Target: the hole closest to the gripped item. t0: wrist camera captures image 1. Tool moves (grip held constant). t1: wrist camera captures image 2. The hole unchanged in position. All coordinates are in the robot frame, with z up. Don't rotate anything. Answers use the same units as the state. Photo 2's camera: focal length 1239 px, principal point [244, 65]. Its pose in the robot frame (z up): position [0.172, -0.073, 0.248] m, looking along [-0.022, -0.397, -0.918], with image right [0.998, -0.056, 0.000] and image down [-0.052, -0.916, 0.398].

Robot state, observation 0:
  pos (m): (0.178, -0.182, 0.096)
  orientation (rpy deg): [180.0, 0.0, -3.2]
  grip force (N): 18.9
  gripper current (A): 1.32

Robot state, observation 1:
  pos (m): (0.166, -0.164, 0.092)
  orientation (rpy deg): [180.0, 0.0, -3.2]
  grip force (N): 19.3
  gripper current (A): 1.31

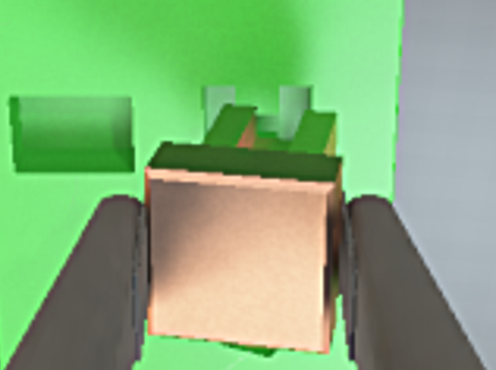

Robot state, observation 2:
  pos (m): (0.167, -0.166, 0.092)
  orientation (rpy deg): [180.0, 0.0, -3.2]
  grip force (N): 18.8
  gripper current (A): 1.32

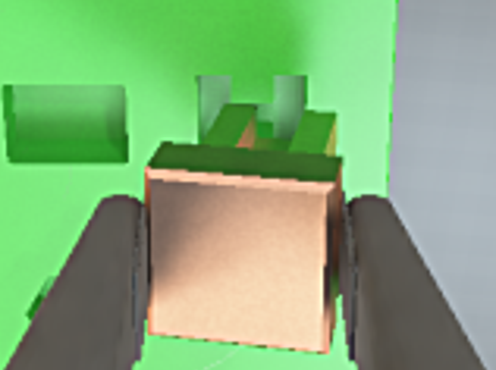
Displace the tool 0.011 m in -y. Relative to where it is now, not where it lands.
(0.000, -0.011, 0.000)
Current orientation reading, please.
[180.0, 0.0, -3.2]
